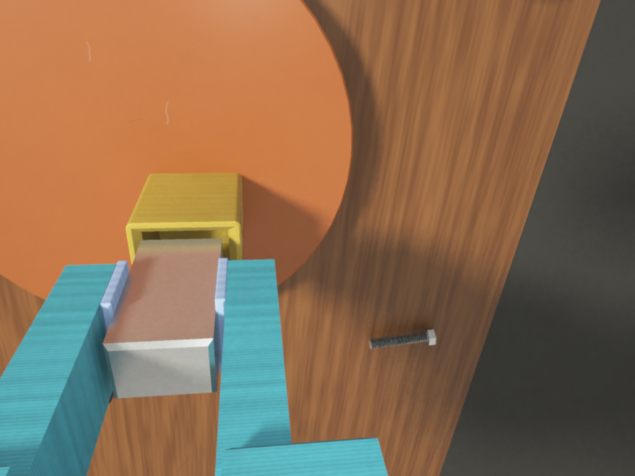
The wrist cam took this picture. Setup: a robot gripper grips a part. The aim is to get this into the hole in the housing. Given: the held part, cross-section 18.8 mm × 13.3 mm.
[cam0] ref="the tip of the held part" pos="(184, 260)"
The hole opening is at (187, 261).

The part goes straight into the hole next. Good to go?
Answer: Yes. It's lined up and straight, so slide it straight in.
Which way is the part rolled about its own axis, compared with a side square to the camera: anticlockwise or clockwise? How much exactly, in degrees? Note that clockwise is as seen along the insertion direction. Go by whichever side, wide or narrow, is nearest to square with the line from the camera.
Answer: 14° anticlockwise
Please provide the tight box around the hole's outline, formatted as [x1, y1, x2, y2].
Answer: [139, 233, 230, 287]
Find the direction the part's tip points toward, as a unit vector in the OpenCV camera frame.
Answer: [-0.12, -0.49, 0.86]
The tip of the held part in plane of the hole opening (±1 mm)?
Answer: yes
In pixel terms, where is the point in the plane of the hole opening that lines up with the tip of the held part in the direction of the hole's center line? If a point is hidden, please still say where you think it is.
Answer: (184, 260)
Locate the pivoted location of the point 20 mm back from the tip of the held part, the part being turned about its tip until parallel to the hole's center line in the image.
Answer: (174, 310)
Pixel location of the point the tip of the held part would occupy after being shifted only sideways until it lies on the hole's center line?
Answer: (187, 261)
